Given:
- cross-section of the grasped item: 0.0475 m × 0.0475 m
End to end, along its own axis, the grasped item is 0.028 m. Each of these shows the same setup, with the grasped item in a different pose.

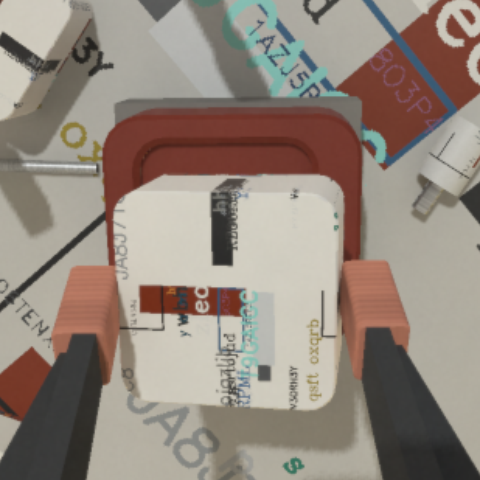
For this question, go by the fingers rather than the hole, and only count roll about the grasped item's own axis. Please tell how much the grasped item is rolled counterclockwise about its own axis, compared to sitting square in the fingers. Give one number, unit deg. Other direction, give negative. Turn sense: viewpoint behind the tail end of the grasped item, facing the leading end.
-0.2

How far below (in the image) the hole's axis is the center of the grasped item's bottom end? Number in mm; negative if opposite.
-0.3

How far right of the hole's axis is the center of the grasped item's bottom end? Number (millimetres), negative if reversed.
8.6

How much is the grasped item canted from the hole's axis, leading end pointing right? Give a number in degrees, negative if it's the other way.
5.6
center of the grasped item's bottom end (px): (245, 271)
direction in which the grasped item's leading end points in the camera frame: [0.16, -0.26, 0.95]

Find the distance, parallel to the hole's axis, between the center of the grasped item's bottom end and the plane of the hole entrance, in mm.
Can't tell exactly from nearly end-on: roughly 31 to 57 mm. A look from the side would help.

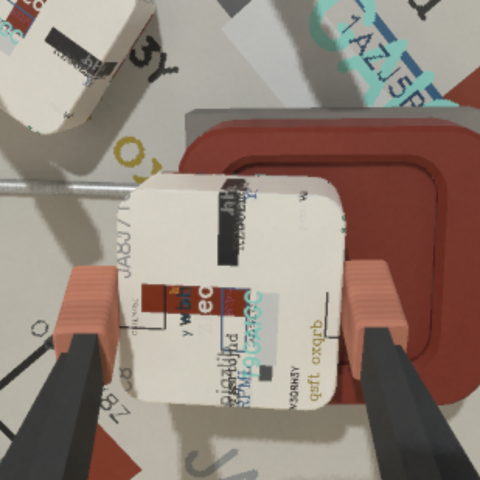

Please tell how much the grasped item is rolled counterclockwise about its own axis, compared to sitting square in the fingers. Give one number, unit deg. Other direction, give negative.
-2.4

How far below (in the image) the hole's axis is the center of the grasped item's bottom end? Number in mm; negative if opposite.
0.9

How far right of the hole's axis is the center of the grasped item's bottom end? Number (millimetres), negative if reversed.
-22.1

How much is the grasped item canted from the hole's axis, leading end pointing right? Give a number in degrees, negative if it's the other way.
0.0
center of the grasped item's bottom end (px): (238, 270)
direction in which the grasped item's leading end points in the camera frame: [0.06, -0.26, 0.96]

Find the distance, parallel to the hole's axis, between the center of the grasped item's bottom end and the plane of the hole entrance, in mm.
Can't tell exactly from nearly end-on: roughly 0 to 8 mm. A look from the side would help.

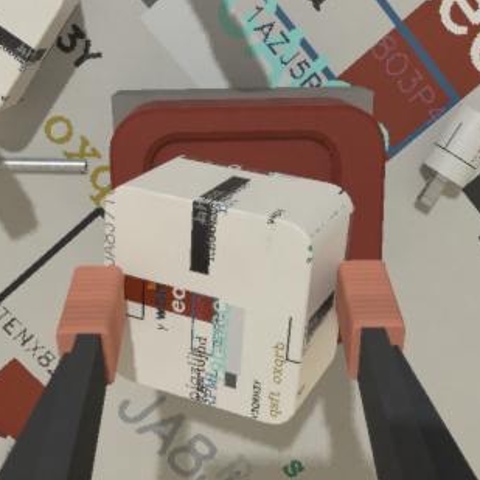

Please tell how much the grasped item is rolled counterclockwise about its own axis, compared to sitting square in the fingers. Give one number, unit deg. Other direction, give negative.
-4.9

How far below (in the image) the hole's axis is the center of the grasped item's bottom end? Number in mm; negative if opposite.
0.0

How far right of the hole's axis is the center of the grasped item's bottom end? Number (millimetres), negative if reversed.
0.2

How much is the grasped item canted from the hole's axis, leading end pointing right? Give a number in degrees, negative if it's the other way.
26.7
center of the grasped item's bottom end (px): (251, 262)
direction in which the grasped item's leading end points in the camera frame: [0.41, -0.37, 0.84]

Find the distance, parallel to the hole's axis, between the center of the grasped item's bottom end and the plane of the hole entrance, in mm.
Can't tell exactly from nearly end-on: roughly 20 to 45 mm. A look from the side would help.

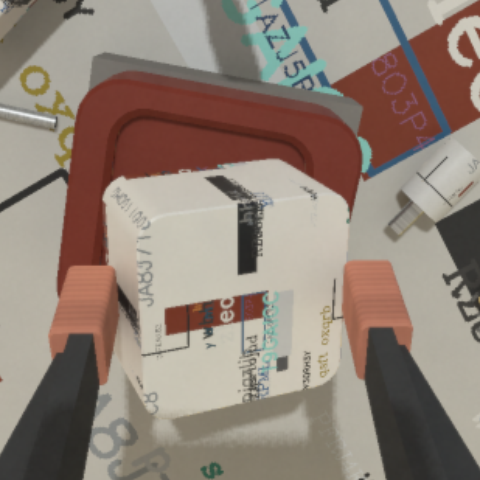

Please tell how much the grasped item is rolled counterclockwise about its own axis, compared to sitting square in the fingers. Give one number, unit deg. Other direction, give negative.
-1.2

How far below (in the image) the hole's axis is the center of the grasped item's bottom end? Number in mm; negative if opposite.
3.0

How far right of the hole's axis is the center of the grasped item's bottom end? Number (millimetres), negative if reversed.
1.4

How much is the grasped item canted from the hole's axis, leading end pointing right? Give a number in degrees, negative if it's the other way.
-21.9
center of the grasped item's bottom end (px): (202, 261)
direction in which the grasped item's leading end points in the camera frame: [-0.39, -0.39, 0.84]

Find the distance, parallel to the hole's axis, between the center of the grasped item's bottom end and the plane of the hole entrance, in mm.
Can't tell exactly from nearly end-on: roughly 11 to 35 mm. A look from the side would help.

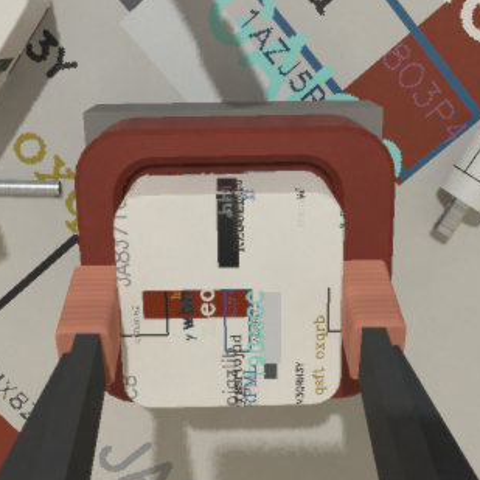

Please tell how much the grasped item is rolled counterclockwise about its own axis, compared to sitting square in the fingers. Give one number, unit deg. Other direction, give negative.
0.0

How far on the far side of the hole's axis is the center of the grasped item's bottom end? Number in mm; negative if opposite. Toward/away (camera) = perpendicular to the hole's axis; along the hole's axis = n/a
0.0

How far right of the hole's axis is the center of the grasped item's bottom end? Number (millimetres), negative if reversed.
0.0

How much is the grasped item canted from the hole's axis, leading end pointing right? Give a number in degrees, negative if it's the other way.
0.0
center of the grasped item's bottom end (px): (230, 268)
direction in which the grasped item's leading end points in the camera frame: [-0.02, -0.30, 0.96]
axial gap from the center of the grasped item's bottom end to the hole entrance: 0.1 mm

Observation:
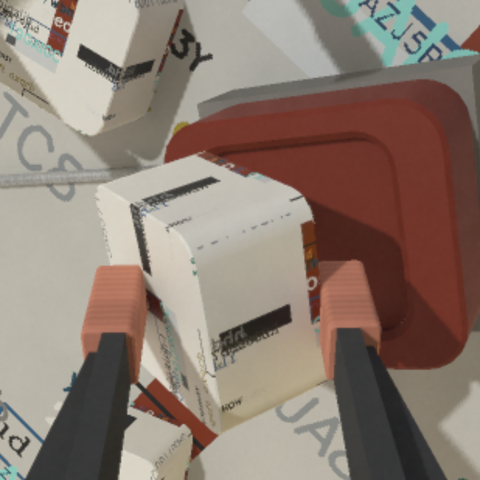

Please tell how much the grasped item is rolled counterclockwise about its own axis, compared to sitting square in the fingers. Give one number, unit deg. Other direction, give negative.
13.3

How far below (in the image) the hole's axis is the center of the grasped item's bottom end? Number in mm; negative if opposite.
-3.2

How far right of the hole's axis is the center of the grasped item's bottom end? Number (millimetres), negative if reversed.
-0.7

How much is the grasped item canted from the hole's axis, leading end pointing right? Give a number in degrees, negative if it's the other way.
33.4
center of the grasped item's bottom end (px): (261, 264)
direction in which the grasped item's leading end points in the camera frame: [0.84, -0.34, 0.42]
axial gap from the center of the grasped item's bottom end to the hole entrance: 24.0 mm

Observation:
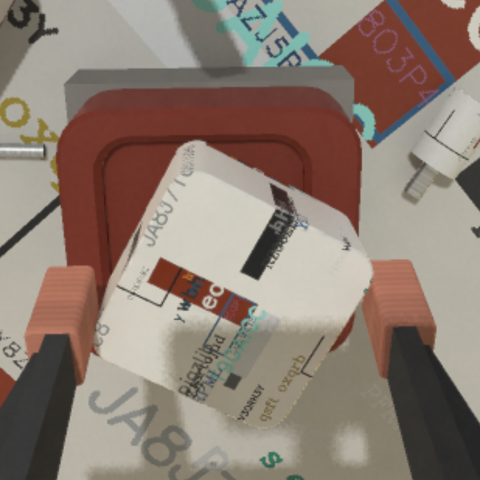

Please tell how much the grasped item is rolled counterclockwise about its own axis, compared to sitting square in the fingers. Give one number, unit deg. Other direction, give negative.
-29.2

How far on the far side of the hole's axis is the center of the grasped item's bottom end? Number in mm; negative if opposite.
0.2

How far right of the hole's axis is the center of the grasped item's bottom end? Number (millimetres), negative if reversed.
6.0

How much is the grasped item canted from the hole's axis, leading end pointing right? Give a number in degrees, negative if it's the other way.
-0.9
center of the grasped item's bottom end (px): (228, 261)
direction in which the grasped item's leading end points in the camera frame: [-0.04, -0.38, 0.92]
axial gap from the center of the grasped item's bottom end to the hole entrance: 14.2 mm

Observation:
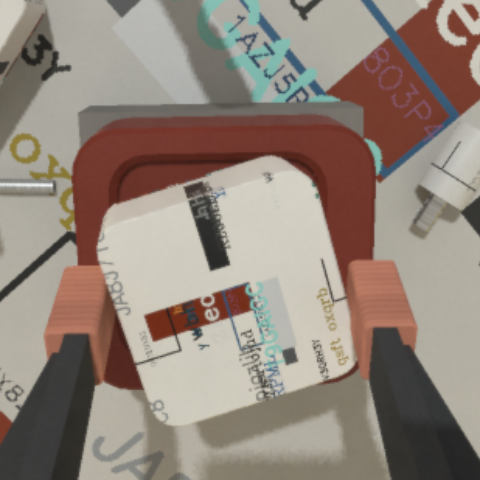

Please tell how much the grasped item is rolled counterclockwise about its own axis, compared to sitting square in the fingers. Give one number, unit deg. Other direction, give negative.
15.5

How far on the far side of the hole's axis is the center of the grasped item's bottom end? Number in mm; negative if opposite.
-0.2

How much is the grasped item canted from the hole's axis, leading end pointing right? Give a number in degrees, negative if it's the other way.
-4.4
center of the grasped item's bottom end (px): (220, 271)
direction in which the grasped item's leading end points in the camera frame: [-0.12, -0.26, 0.96]
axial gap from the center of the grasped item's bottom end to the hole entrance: 11.1 mm
